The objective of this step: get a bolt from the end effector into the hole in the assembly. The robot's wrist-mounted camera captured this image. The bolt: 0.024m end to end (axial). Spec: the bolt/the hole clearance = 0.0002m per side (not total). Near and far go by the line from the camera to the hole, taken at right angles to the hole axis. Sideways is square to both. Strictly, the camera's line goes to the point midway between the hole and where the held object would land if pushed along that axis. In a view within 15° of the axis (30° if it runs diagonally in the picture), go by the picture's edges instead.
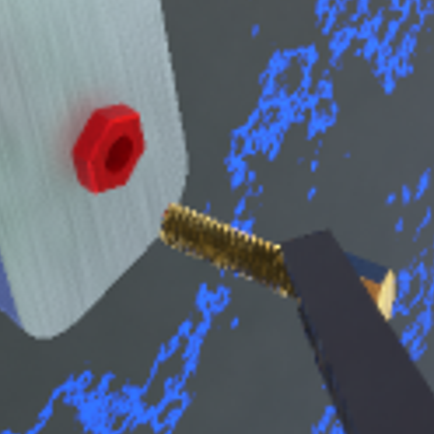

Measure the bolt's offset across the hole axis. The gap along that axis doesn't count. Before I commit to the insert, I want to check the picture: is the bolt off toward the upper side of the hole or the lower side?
It's off toward the lower side in the picture.

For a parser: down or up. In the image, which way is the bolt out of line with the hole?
down

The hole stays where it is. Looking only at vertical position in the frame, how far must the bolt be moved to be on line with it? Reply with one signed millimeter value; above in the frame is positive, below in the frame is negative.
+3.8 mm

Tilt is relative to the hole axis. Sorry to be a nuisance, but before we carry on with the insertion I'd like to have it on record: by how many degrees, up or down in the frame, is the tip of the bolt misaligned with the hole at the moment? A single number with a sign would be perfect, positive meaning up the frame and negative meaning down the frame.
-11°

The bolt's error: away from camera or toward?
Toward the camera.

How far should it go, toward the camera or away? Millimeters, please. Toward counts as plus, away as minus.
-1.6 mm

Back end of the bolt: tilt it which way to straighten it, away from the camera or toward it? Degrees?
Toward the camera, 11°

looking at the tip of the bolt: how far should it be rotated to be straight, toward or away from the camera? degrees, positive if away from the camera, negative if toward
+11°

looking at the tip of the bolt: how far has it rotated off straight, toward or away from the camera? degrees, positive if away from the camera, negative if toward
-11°
